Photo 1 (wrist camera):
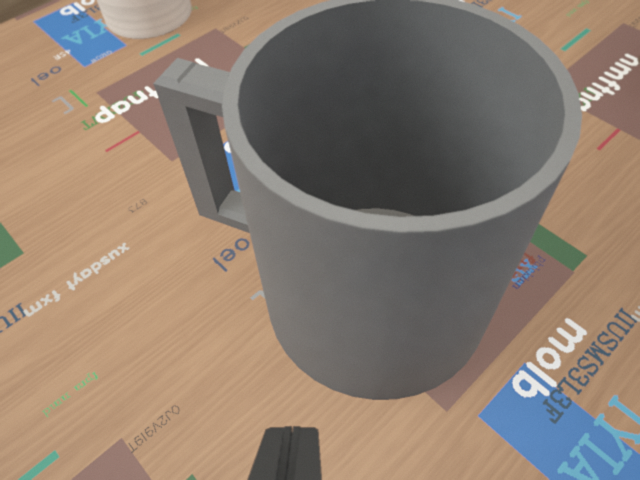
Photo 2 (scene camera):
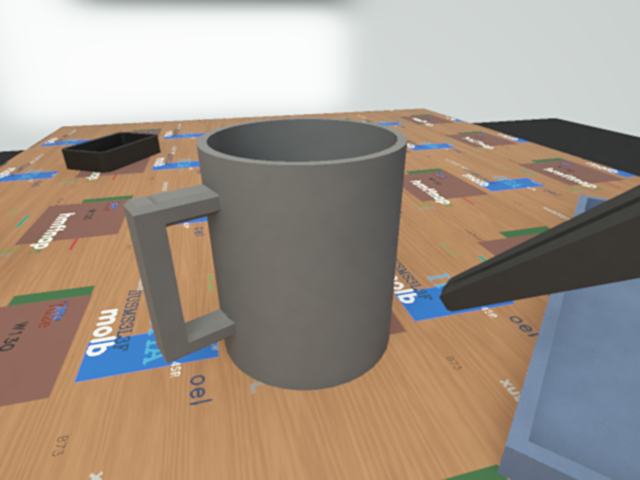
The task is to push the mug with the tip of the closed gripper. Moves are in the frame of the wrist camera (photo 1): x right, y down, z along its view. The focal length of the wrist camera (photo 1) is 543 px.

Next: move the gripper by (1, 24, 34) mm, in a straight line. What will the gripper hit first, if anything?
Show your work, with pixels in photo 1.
Path of the gripper's tip: (292, 436) to (303, 477)
Height above the table: 55 mm to 14 mm
Nothing is in the way.
Answer: Nothing

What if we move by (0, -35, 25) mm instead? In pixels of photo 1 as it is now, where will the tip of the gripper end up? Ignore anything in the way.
(299, 266)

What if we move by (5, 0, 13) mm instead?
(315, 416)
